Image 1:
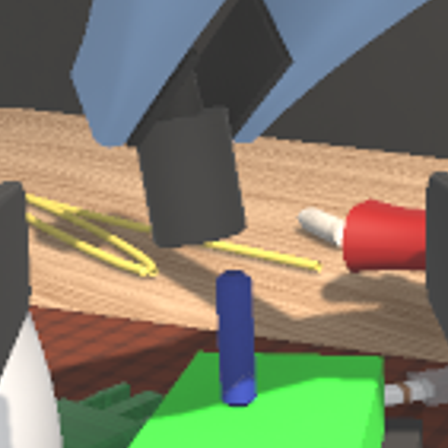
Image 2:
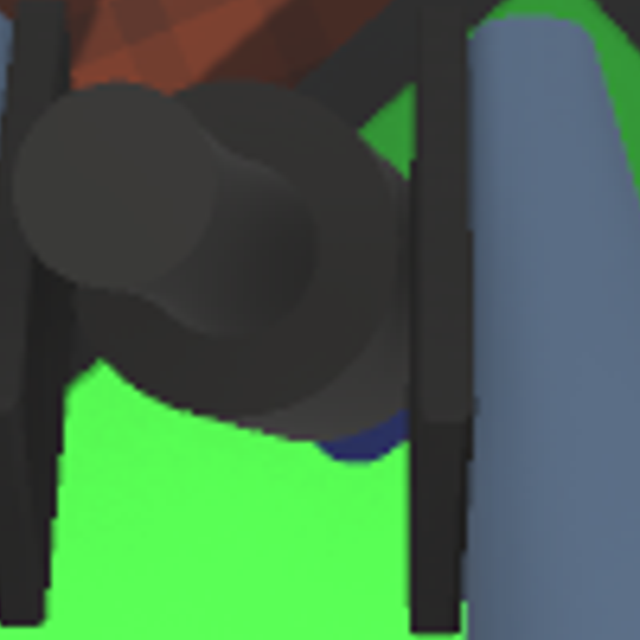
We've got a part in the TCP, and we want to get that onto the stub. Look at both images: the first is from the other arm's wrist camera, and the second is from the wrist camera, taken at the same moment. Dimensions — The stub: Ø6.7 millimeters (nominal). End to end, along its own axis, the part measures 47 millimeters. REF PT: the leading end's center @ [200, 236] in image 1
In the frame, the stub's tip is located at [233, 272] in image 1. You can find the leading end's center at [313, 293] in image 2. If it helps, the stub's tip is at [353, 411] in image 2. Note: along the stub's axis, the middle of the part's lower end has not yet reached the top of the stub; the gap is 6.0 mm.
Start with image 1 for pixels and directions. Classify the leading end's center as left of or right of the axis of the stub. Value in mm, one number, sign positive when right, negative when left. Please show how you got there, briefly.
Leading end at [200, 236], stub at [233, 272]
Gap along the axis ≈ 6.0 mm
Pushed straight on, it lands at [202, 267]
Its miss has a component of 30.7 px left
Scale that way ≈ 5.42 px/mm
Offset = 30.7 / 5.42 = 5.7 mm
=> -5.7
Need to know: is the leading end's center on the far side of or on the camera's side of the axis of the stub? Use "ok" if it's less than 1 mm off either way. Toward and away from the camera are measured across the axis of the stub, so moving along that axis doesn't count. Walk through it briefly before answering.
Leading end at [200, 236], stub at [233, 272]
Gap along the axis ≈ 6.0 mm
Pushed straight on, it lands at [202, 267]
Its miss has a component of 6.9 px away from the camera
Scale that way ≈ 1.4 px/mm
Offset = 6.9 / 1.4 = 4.9 mm
=> far side
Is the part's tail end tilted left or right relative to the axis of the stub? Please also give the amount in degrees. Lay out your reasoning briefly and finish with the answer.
Leading end at [200, 236]
20 mm back along its center line: [181, 130]
If it were straight, that would be at [195, 129]
The difference has a component of 14.0 px left
At about 5.45 px/mm, that's 14.0 / 5.45 = 2.6 mm
Its tail end leans asin(2.6 / 20) = 7° that way, so its leading end points right
=> left, 7 degrees
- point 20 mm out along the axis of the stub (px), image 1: [228, 164]
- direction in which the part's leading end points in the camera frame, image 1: [0.17, 0.98, 0.10]
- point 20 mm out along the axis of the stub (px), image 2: [317, 430]
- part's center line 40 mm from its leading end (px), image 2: [149, 204]
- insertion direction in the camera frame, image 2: [0.07, 0.13, 0.99]
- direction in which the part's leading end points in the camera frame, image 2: [0.14, 0.24, 0.96]
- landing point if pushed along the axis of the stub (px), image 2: [324, 292]
